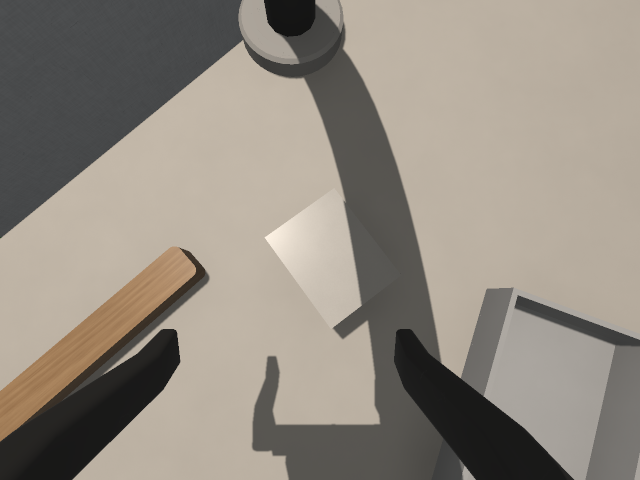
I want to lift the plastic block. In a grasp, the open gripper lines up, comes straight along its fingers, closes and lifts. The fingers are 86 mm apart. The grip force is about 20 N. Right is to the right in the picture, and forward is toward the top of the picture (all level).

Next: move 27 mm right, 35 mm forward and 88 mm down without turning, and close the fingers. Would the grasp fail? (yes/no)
no

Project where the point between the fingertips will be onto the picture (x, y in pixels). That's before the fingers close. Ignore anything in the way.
(338, 273)
